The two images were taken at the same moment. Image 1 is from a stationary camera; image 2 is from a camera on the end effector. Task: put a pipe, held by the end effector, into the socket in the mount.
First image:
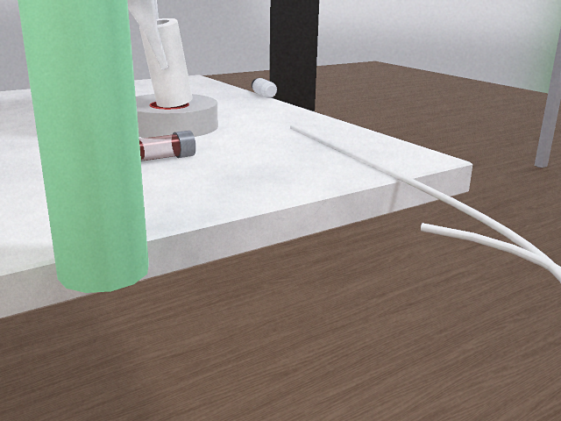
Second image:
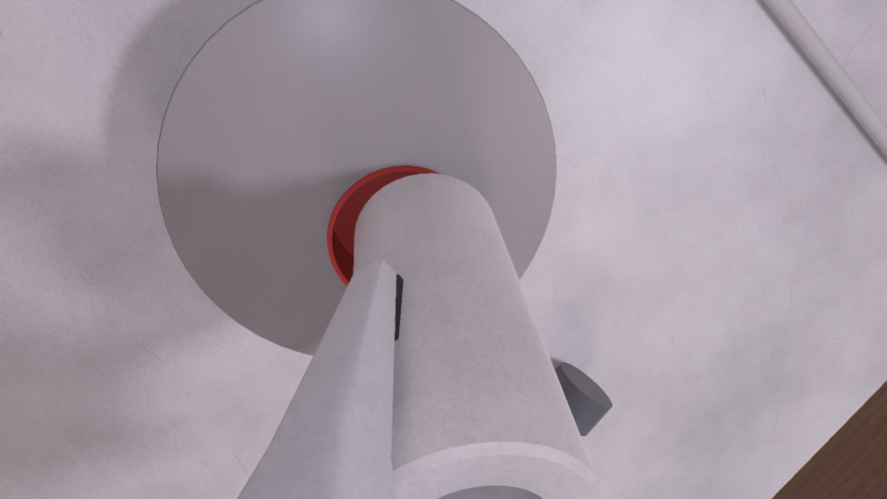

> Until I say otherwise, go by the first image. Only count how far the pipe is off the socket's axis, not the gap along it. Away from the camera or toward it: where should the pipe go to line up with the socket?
Away from it
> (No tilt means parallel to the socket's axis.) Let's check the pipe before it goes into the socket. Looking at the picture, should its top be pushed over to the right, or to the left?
Right
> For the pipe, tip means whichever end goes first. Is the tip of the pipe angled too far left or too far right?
Too far right
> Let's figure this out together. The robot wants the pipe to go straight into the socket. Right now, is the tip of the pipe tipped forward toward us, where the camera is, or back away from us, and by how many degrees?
Back away from us, 6.2 degrees.
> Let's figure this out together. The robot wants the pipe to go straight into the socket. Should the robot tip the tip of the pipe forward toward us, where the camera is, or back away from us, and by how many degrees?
Forward toward us, 6.2 degrees.
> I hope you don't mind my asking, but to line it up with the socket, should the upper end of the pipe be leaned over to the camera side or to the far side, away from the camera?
Far side
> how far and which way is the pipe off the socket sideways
5 mm right
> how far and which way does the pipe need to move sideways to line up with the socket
5 mm left
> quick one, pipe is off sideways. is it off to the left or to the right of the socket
to the right
